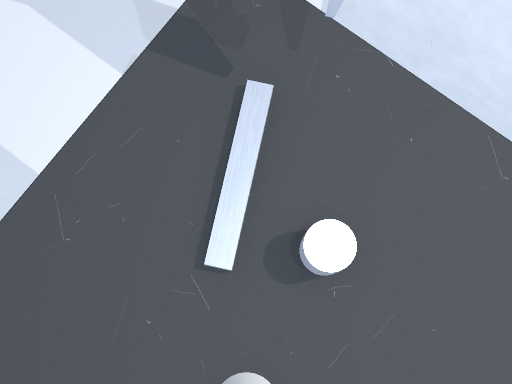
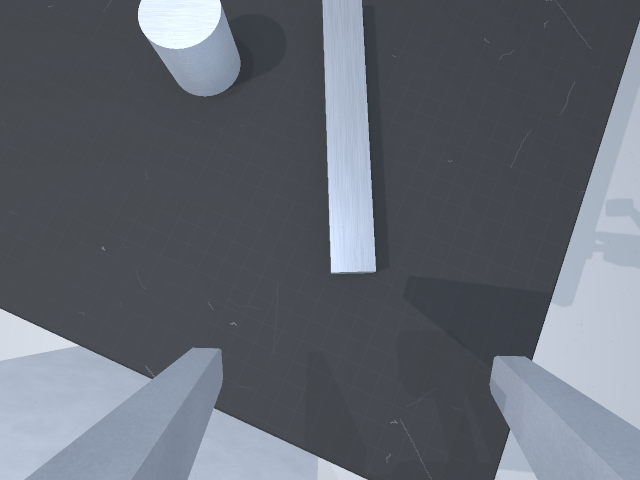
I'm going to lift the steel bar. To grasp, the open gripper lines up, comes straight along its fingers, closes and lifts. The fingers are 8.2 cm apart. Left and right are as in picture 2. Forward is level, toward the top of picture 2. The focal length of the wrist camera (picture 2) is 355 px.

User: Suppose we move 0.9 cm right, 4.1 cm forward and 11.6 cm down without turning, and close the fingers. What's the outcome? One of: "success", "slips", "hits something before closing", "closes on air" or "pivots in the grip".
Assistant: pivots in the grip

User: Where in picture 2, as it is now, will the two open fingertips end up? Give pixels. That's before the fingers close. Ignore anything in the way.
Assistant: [289, 264] and [416, 267]

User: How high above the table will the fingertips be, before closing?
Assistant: 0.9 cm

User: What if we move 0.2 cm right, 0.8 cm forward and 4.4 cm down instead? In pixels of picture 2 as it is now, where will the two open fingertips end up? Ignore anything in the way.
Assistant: [255, 326] and [446, 331]

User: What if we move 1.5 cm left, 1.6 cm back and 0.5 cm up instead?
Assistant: [163, 423] and [451, 432]

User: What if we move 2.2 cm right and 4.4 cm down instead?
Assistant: [303, 345] and [496, 350]

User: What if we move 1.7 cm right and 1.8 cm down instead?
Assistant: [283, 353] and [514, 359]

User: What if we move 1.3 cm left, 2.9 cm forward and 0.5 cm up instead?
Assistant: [178, 268] and [447, 274]
